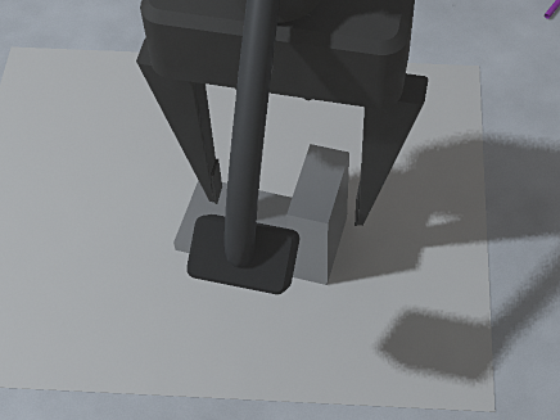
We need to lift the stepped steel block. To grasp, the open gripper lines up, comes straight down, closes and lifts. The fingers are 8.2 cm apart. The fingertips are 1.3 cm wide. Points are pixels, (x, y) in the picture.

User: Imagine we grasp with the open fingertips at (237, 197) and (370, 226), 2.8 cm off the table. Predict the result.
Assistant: It's held firmly, and lifts cleanly.
